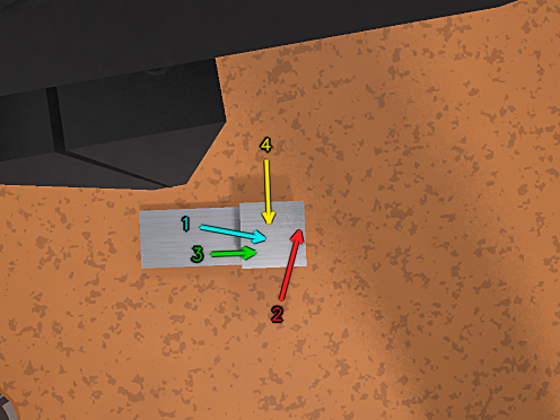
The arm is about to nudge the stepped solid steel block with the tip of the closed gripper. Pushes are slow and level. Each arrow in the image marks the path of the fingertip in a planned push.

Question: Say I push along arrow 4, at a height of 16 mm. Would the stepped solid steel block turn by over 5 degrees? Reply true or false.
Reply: true

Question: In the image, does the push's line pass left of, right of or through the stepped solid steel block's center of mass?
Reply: Right of it

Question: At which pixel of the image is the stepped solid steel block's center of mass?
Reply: (245, 235)
